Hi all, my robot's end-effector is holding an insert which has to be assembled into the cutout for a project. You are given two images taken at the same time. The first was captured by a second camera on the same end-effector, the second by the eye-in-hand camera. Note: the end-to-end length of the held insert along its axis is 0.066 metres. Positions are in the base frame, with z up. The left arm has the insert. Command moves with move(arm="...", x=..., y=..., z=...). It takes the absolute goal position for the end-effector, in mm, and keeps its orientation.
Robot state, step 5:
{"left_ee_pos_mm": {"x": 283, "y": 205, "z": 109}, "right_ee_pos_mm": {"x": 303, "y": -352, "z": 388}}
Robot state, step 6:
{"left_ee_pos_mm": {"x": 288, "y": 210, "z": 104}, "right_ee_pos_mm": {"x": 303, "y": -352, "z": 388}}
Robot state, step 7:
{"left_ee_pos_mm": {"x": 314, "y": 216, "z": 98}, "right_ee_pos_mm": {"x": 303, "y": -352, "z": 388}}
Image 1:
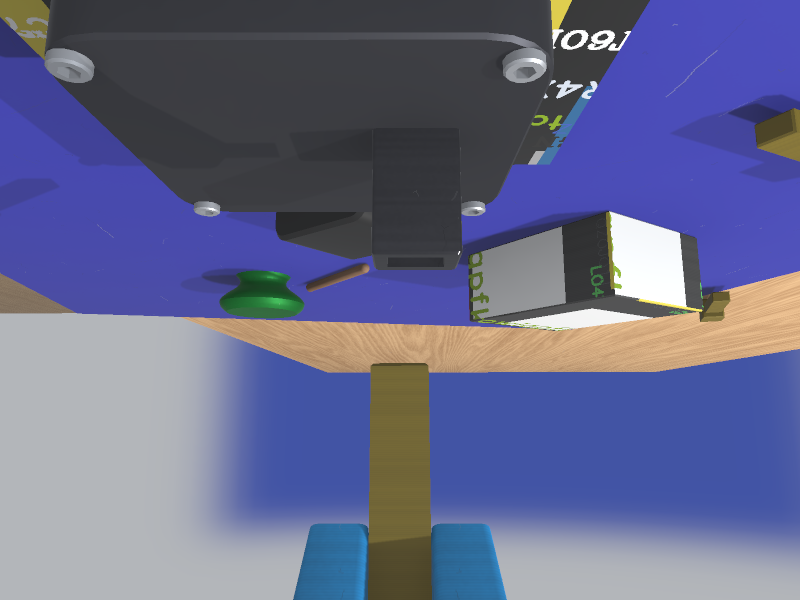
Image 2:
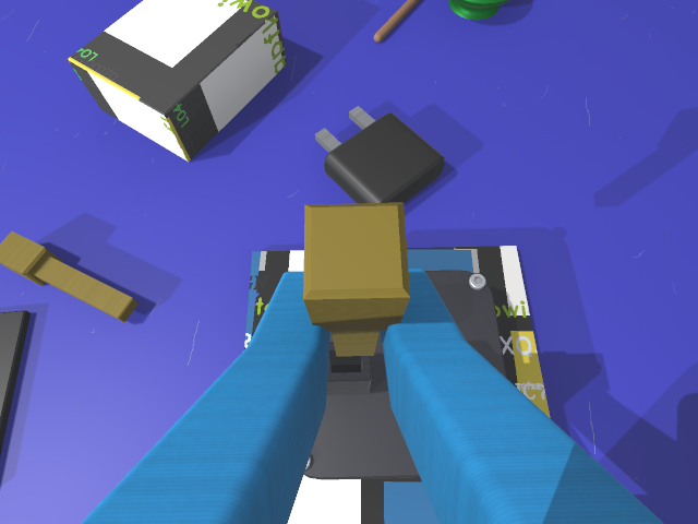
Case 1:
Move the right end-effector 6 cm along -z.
move(arm="right", x=303, y=-352, z=328)
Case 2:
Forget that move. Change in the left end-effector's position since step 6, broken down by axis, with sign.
{"x": 26, "y": 6, "z": -6}
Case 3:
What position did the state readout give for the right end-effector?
{"x": 303, "y": -352, "z": 388}
